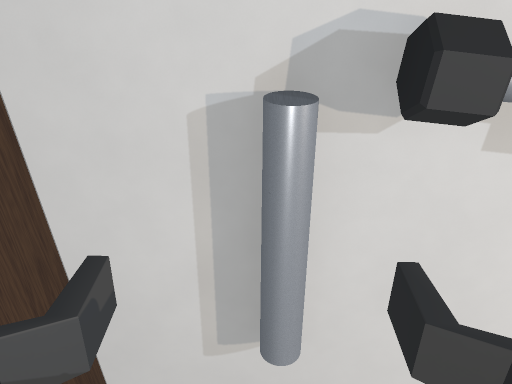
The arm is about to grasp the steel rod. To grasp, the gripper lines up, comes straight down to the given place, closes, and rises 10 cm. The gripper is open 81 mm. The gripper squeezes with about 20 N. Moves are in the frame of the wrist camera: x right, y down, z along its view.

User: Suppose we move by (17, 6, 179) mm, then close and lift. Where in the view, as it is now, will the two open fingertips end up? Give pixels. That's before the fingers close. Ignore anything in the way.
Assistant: (220, 238) and (336, 240)

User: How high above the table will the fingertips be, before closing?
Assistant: 11 mm

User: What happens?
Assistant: It's held firmly, and lifts cleanly.

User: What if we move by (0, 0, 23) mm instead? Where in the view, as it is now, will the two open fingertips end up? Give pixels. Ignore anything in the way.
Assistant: (134, 268) and (371, 272)

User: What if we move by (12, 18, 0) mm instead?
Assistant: (153, 342) and (432, 348)

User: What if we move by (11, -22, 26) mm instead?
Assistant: (168, 204) and (399, 209)
